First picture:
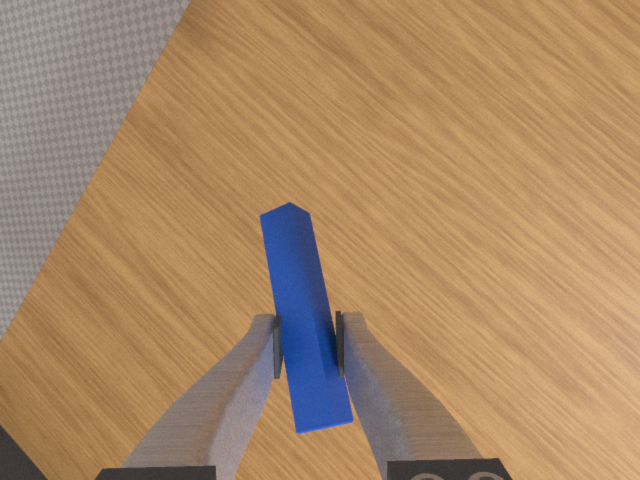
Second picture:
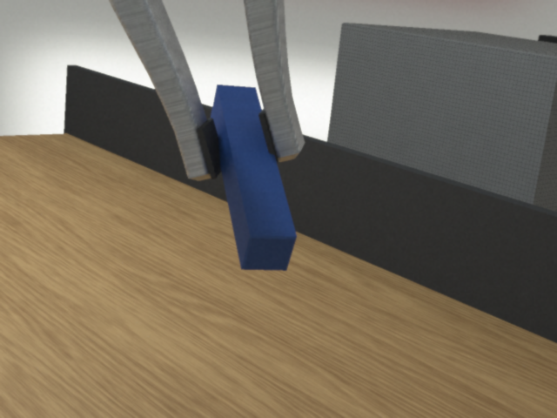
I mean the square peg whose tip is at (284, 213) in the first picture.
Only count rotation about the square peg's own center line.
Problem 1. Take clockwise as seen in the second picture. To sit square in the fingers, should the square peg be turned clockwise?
no
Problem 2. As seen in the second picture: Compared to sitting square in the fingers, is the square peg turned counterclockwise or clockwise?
clockwise
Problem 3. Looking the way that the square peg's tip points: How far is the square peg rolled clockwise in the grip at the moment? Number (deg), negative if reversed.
-29.2
